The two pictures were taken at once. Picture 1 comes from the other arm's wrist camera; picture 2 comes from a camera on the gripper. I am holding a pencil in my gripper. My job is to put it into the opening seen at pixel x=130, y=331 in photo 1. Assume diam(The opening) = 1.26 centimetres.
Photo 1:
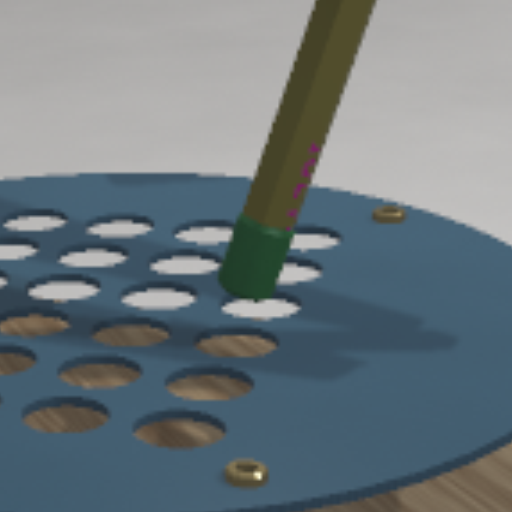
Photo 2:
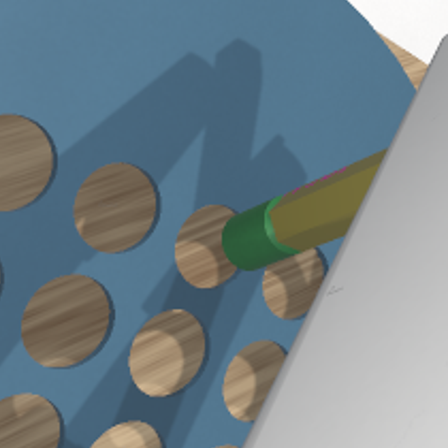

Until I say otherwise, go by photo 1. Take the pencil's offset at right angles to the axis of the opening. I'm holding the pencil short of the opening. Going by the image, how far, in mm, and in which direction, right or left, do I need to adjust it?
17 mm, left
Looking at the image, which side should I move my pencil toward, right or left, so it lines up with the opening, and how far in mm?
Left, 17 mm
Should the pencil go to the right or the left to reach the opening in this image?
The left
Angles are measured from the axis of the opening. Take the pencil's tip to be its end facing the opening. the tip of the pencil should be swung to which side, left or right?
right
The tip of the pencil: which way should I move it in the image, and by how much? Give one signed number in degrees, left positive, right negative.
-18.9°
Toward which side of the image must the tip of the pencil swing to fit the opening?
Right
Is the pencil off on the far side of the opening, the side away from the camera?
No
